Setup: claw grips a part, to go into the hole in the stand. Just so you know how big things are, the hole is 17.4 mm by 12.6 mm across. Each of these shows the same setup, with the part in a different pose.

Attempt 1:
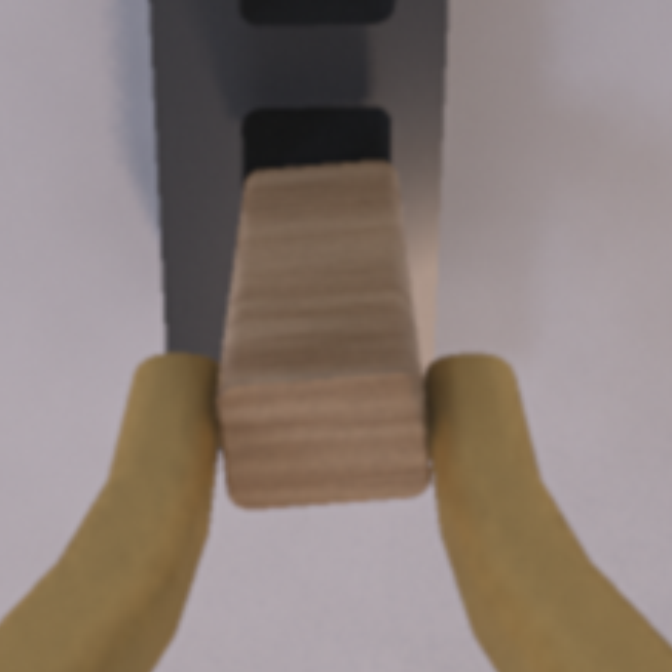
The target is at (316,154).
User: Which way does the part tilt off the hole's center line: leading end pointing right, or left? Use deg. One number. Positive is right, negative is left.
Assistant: +2

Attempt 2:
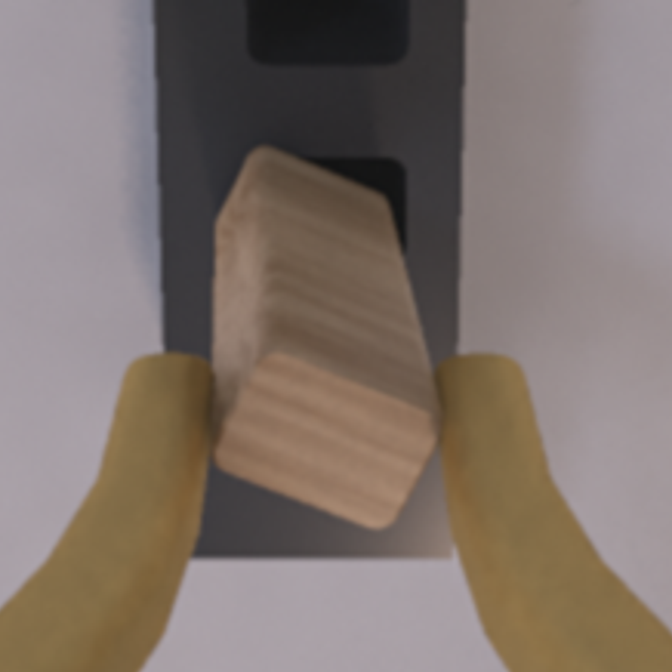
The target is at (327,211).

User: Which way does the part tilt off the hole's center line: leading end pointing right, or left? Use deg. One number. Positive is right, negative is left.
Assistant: -3

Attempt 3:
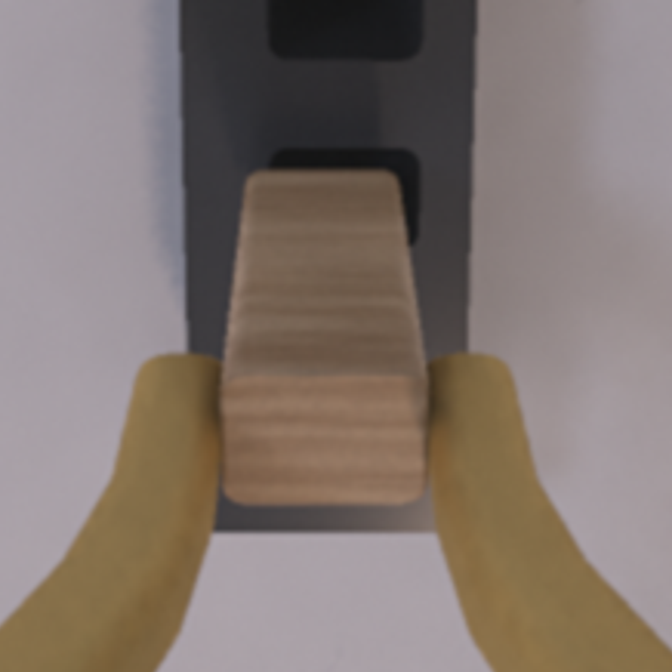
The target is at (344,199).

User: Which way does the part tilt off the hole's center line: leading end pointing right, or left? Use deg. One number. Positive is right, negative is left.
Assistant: 0

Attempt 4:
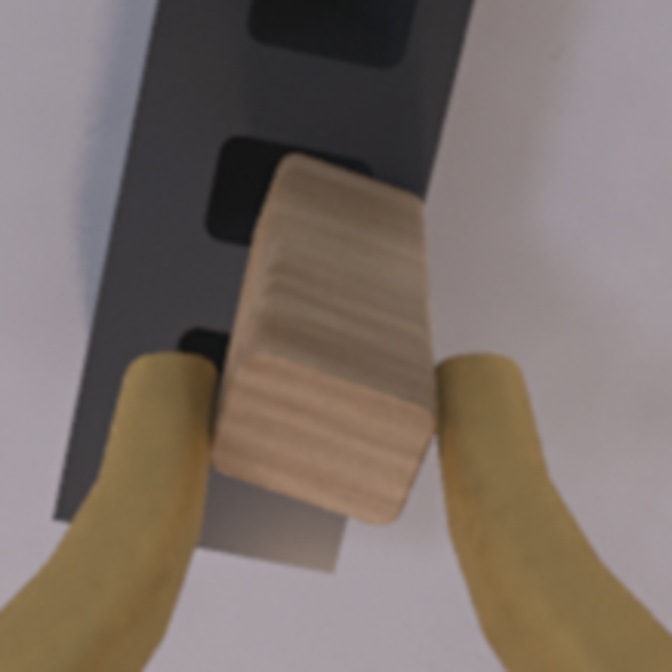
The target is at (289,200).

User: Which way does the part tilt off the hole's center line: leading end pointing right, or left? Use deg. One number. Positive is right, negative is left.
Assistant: +3

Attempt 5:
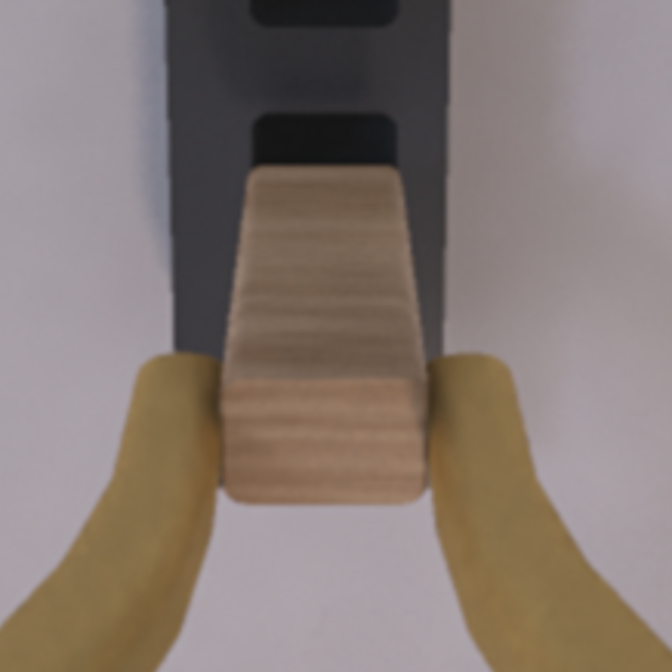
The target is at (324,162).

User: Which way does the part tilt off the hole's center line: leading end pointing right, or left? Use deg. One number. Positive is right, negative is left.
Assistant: 0

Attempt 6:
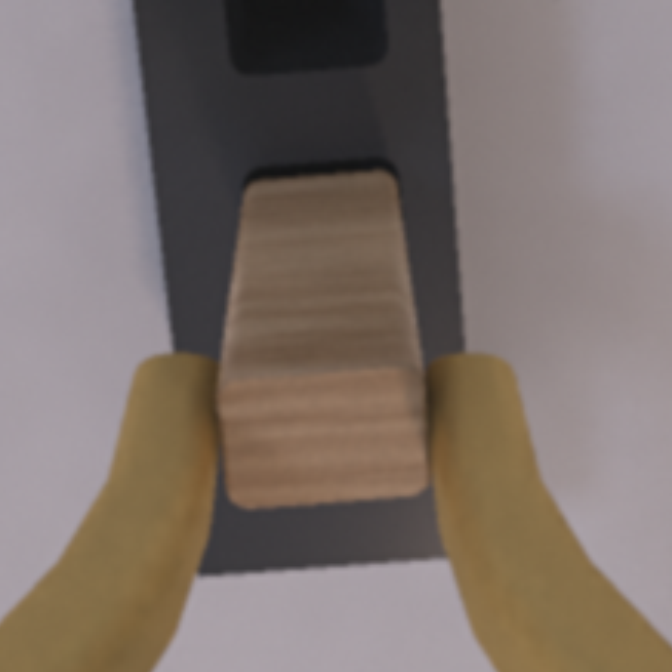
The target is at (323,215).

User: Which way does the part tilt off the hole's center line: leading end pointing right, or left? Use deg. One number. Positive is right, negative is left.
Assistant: 0

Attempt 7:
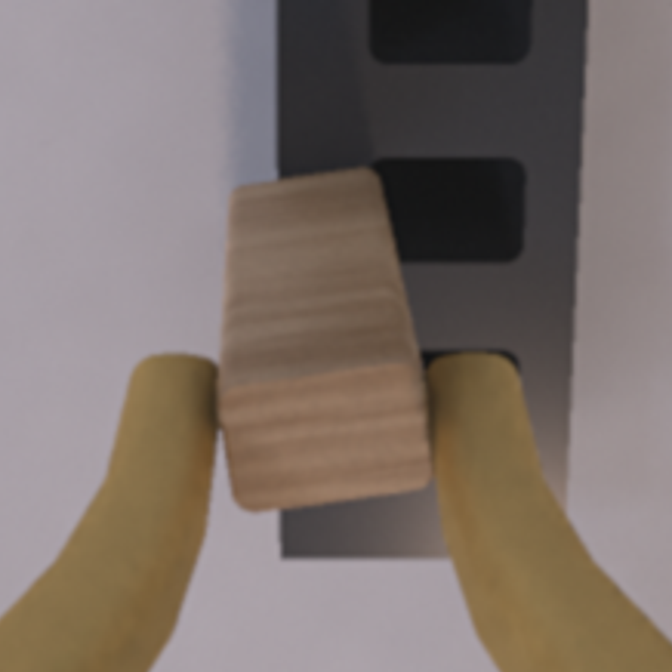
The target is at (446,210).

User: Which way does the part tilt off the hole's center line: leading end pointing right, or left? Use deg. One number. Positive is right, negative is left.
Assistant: -3

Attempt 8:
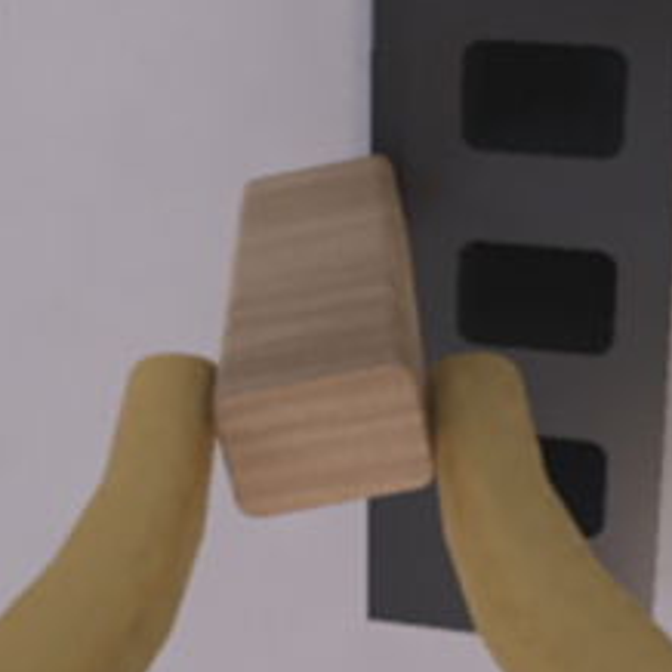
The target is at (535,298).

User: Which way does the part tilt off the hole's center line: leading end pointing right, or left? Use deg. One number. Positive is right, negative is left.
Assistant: -11
